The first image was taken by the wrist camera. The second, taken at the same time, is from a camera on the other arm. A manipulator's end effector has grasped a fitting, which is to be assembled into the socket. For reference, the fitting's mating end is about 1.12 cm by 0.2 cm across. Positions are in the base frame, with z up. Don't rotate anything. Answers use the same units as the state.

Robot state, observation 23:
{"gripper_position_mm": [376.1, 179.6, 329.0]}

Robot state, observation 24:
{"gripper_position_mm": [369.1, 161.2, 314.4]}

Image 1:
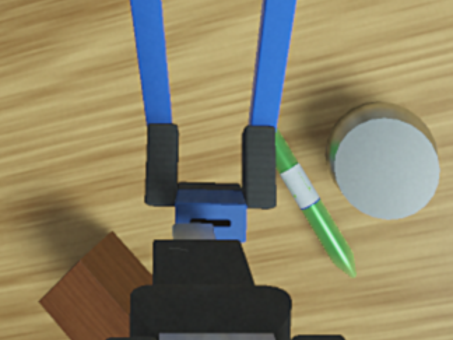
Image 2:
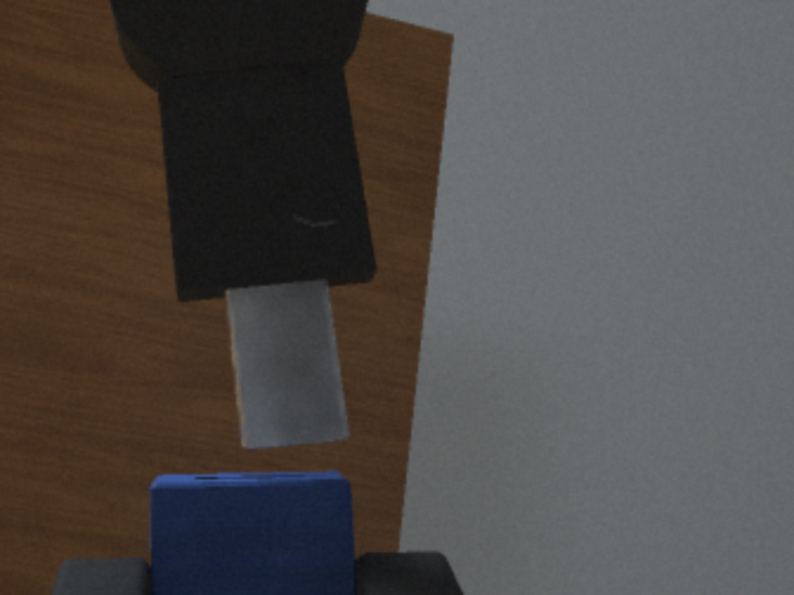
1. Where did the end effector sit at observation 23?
[376.1, 179.6, 329.0]

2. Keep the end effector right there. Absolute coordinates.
[369.1, 161.2, 314.4]
